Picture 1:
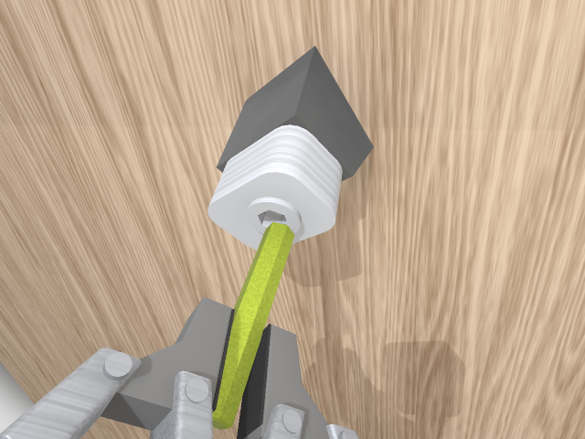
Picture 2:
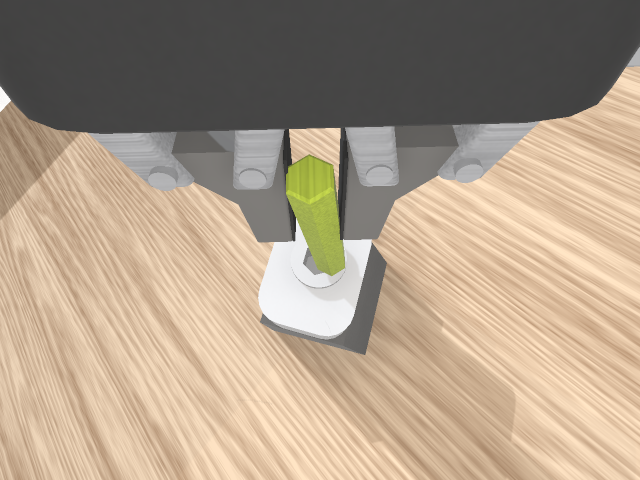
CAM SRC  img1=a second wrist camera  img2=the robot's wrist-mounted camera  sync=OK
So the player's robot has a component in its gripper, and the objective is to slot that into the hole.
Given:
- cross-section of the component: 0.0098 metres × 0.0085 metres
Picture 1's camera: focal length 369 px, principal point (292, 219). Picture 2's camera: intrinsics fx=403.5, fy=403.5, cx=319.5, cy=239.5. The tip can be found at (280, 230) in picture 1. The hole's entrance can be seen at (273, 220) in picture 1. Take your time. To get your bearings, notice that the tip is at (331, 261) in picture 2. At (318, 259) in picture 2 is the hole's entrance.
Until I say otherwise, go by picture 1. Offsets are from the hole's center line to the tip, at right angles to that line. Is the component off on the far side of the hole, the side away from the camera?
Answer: Yes

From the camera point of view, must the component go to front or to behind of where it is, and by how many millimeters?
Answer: To front, 2.3 mm

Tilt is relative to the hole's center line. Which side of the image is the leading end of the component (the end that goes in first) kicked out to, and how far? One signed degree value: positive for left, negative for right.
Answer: -5°

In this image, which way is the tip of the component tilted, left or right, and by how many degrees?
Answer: Right, 5 degrees

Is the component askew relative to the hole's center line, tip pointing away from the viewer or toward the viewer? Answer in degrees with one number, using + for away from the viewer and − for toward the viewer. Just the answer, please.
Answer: 3

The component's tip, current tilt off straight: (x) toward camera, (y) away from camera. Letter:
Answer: y

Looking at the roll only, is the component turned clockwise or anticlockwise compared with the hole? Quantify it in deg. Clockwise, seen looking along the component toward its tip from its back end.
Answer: 17° anticlockwise

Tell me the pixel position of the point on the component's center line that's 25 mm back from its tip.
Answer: (256, 296)

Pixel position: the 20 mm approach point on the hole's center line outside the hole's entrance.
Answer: (258, 274)

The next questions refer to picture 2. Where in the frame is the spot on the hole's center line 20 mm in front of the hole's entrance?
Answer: (318, 241)

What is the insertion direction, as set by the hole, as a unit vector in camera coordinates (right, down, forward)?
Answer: [0.00, 0.28, 0.96]

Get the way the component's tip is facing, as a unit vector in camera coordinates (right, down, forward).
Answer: [0.09, 0.30, 0.95]

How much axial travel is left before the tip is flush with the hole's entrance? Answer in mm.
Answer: 1.6 mm

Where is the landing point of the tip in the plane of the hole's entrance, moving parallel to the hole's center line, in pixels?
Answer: (331, 262)

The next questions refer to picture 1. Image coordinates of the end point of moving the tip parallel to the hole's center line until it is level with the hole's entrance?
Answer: (281, 227)

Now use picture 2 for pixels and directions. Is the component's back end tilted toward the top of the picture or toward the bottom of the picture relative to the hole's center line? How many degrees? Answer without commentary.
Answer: 1° up
